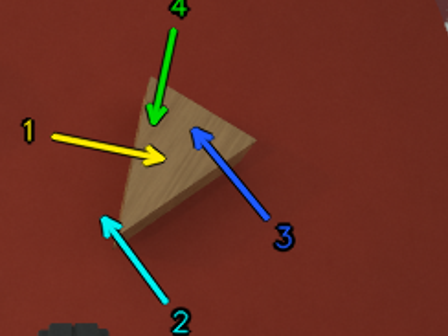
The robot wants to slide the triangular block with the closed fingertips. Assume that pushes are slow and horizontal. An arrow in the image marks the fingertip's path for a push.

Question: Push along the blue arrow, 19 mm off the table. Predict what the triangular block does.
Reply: It slides, and turns counterclockwise by about 40° (seen from above).
